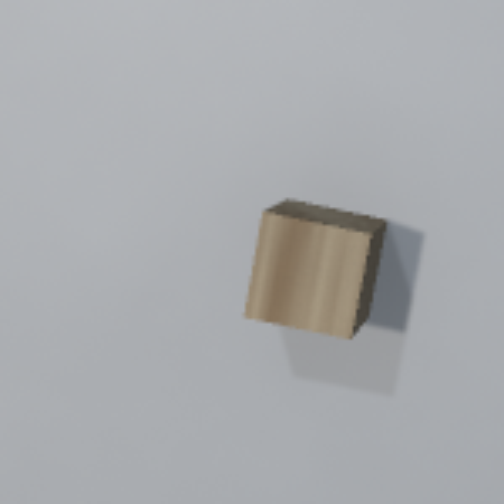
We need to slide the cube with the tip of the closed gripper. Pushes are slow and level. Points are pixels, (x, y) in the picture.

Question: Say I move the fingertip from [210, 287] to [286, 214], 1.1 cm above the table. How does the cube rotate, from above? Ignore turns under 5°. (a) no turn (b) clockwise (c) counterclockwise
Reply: b
